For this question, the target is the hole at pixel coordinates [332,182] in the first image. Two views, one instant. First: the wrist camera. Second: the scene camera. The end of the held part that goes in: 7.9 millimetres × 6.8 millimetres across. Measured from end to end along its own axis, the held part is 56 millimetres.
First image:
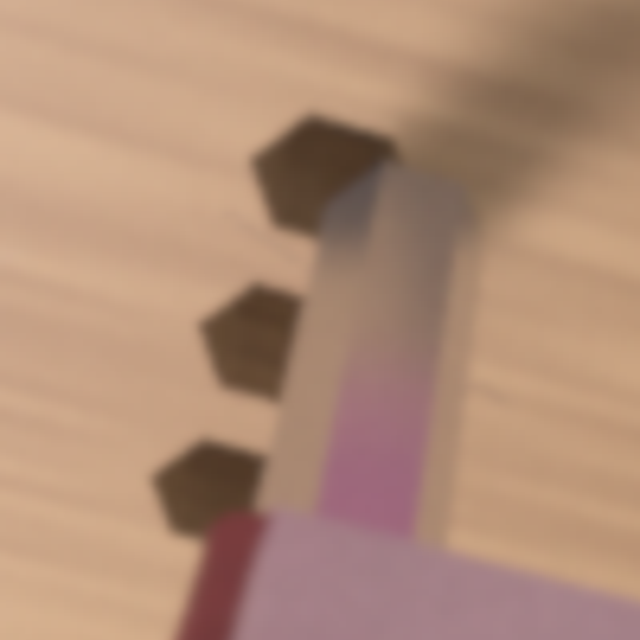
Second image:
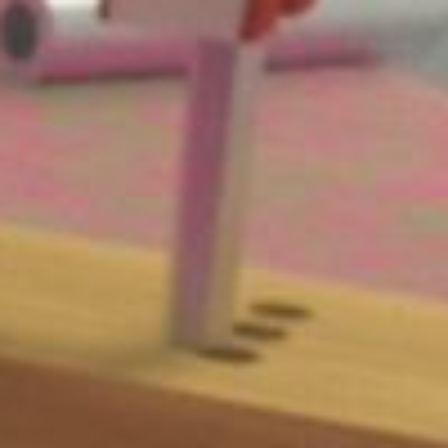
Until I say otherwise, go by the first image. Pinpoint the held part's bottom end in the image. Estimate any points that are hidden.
(406, 223)
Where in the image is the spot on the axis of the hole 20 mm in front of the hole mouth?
(266, 465)
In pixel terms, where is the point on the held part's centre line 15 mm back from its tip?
(370, 426)
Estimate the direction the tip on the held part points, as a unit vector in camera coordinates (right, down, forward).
[0.02, -0.49, 0.87]
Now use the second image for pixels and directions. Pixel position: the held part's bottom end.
(194, 343)
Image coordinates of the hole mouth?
(227, 354)
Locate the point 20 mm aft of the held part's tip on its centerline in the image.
(214, 162)
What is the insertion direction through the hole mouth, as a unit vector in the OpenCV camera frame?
[-0.07, 0.96, 0.26]
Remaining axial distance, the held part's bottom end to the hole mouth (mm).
0.2 mm
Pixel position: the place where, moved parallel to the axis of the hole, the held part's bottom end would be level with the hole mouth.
(194, 345)
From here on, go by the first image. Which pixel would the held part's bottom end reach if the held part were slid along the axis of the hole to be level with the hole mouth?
(407, 220)
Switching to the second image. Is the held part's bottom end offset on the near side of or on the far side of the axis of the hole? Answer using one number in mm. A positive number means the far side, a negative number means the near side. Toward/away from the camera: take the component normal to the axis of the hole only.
1.9
